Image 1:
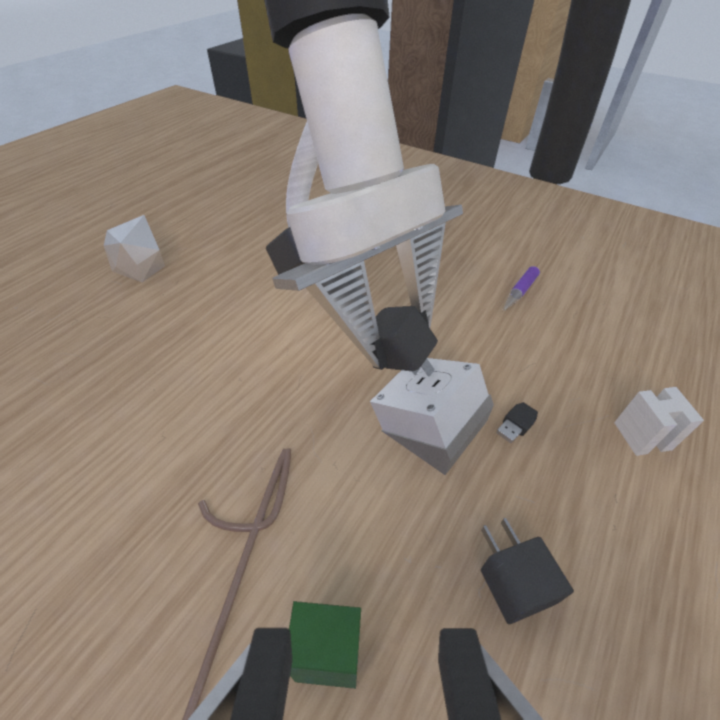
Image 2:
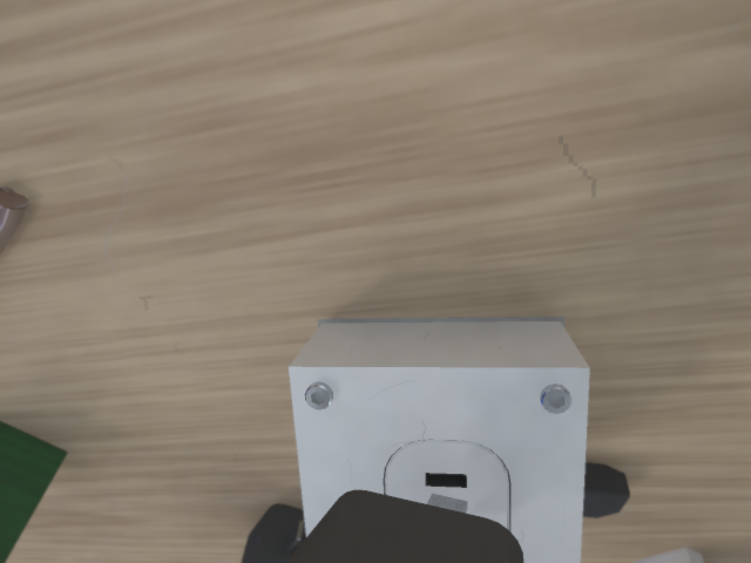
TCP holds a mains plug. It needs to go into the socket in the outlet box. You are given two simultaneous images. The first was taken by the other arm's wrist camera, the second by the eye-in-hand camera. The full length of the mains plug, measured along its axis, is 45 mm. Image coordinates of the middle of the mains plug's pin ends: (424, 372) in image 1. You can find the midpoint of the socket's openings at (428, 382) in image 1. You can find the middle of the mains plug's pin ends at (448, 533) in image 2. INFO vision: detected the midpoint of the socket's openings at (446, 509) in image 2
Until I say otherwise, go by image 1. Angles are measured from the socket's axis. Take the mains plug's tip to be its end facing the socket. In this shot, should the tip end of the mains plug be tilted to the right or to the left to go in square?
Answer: It should be tilted to the left.
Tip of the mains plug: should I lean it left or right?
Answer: Left.
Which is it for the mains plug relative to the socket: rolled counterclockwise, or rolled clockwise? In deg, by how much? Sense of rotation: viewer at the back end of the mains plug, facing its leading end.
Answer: Clockwise, 3 degrees
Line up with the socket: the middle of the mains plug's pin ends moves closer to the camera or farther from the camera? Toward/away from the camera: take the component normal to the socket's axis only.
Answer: Closer
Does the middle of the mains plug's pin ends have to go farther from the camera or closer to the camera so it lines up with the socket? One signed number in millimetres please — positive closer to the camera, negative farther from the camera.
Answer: 0.8
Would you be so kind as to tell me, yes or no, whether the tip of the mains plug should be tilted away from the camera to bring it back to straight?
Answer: No
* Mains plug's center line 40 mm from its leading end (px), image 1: (391, 328)
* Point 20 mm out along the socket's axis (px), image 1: (419, 356)
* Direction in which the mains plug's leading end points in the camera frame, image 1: [0.56, 0.68, 0.47]
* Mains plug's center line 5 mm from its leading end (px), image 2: (441, 550)
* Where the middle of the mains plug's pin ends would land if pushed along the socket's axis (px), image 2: (448, 506)
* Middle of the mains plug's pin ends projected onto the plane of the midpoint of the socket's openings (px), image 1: (427, 381)
